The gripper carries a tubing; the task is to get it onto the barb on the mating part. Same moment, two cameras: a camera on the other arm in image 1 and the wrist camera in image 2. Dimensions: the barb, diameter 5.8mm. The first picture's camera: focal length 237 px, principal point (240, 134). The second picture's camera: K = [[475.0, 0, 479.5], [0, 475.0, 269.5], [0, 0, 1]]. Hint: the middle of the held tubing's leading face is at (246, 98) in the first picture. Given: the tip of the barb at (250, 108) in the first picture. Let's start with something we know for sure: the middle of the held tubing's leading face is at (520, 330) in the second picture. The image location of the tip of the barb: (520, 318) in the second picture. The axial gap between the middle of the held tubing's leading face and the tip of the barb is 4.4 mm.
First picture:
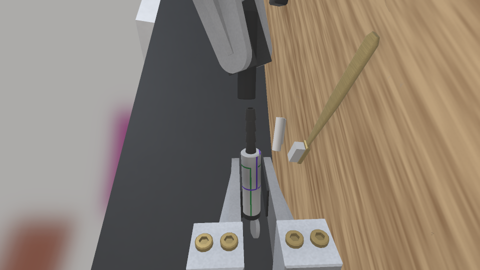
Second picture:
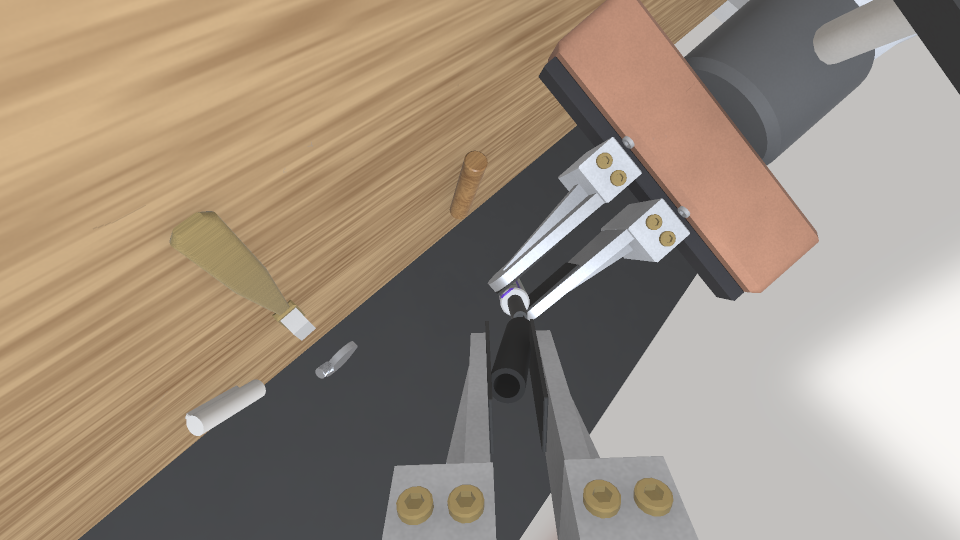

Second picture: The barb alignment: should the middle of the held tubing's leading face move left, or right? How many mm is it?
right, 1 mm
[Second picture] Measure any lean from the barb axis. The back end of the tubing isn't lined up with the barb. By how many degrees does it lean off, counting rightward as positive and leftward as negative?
-10°
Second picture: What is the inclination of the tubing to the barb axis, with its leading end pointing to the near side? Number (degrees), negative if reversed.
2
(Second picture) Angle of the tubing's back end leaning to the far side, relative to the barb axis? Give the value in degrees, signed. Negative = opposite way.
2
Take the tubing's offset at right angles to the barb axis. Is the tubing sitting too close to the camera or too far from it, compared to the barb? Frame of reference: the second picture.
Too far
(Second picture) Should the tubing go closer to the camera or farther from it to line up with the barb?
Closer
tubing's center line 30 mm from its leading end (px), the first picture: (247, 33)
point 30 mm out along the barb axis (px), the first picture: (249, 43)
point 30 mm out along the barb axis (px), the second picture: (529, 345)
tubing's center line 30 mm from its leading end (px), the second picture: (510, 370)
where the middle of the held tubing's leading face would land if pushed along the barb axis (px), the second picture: (518, 326)
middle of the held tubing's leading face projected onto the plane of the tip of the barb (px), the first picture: (246, 107)
